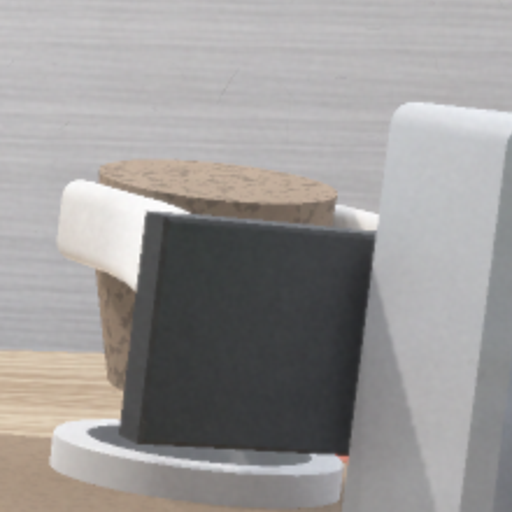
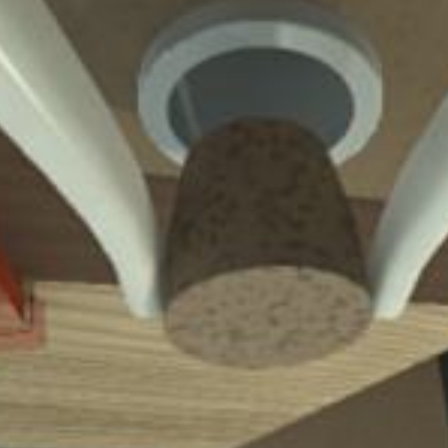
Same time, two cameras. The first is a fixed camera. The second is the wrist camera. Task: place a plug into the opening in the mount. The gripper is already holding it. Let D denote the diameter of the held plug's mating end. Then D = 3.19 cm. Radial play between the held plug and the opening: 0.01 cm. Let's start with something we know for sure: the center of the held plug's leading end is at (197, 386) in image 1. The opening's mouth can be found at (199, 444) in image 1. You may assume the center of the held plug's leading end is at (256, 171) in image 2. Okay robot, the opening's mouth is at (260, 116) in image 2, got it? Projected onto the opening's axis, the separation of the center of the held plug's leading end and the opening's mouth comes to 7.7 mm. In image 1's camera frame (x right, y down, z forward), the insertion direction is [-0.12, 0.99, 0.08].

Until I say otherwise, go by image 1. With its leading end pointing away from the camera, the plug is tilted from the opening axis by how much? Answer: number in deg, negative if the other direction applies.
6
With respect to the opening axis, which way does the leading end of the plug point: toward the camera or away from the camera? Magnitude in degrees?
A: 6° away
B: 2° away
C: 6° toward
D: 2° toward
A
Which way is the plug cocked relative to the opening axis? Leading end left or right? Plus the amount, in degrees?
1° right
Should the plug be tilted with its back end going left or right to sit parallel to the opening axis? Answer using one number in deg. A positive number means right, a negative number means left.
1
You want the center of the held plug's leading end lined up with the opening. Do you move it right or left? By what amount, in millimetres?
1 mm right
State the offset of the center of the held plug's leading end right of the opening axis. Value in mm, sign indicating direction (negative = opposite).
-1
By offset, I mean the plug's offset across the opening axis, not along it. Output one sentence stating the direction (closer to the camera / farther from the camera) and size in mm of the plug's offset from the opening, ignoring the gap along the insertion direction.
The plug is 4 mm farther from the camera.
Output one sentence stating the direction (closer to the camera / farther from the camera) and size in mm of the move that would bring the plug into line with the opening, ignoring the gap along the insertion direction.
Move it 4 mm closer to the camera.
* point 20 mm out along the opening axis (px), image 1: (216, 304)
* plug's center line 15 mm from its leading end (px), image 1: (208, 283)
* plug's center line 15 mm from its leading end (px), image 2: (262, 245)
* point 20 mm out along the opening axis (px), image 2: (261, 221)
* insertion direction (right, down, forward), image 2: [0.00, -0.96, 0.28]
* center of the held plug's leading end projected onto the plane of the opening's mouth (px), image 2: (256, 133)
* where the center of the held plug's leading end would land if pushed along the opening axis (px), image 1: (191, 439)
